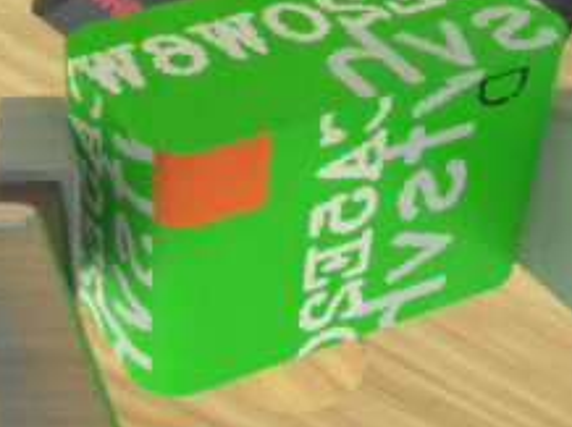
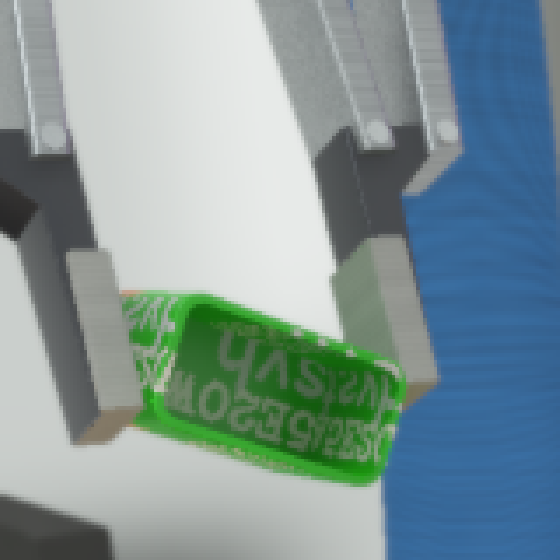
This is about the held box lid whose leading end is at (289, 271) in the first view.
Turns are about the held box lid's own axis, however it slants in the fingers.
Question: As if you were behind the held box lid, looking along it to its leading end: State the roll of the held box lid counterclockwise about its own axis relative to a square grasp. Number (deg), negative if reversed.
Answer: 21.6
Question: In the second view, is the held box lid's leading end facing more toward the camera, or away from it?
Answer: Toward
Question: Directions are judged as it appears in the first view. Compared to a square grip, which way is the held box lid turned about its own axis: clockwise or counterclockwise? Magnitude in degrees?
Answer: 21.6 degrees counterclockwise
